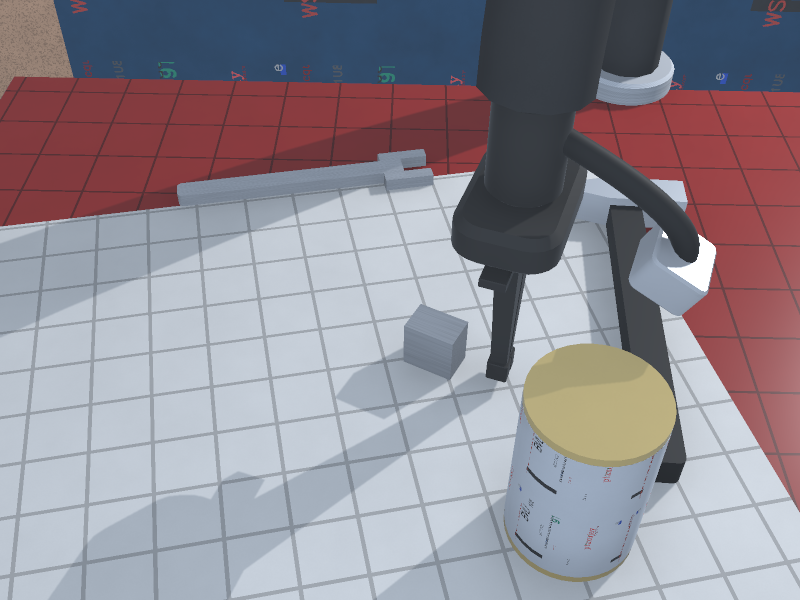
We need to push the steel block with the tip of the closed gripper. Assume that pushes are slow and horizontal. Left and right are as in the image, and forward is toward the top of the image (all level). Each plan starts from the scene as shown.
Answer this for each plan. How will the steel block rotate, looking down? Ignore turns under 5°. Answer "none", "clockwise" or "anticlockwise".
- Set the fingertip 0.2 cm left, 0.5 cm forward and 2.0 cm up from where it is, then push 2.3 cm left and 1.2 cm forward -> anticlockwise
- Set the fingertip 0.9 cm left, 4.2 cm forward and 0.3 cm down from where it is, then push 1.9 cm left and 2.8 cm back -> clockwise
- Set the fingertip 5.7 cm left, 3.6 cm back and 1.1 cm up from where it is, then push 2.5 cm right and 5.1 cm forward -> anticlockwise
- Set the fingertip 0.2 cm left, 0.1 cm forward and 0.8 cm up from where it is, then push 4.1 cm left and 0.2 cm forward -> clockwise
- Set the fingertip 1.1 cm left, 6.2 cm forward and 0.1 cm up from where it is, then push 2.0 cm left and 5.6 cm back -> clockwise
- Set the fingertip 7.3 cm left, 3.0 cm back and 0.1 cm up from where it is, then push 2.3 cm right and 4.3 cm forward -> clockwise
